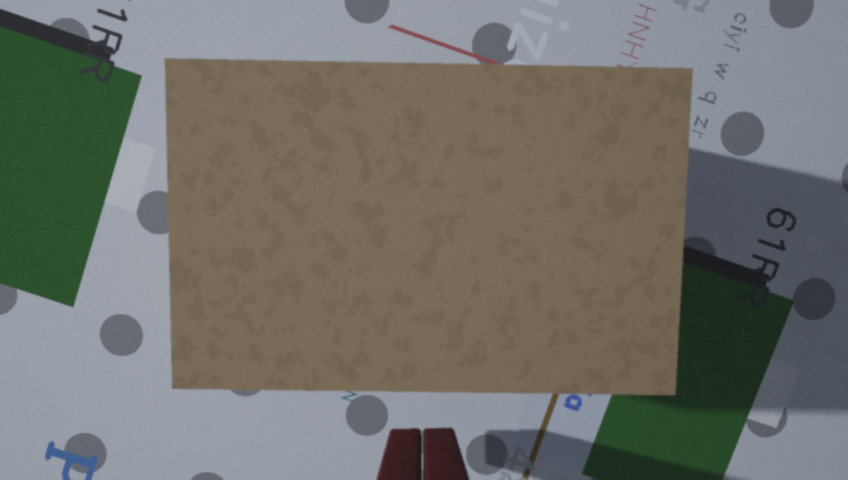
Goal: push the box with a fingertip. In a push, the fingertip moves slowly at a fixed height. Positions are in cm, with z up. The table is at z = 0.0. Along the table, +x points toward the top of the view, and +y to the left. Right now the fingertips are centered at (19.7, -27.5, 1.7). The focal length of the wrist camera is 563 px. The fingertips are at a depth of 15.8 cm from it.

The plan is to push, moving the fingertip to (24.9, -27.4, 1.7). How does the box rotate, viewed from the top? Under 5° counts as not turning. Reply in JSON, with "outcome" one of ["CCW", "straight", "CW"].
{"outcome": "straight"}

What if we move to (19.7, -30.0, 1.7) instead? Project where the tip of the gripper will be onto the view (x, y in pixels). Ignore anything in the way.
(511, 446)

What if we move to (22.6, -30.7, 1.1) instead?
(534, 339)

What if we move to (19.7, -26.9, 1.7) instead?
(402, 447)

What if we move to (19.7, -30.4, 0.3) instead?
(517, 425)
